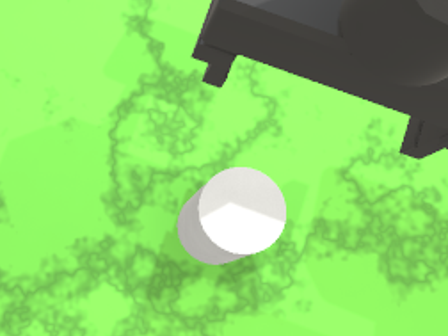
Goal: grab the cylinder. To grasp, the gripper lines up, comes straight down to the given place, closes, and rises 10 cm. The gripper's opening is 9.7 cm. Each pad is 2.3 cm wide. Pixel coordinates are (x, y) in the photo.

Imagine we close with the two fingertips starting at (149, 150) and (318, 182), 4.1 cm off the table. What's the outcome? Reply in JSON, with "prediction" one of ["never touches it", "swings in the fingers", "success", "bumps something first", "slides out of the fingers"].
{"prediction": "slides out of the fingers"}
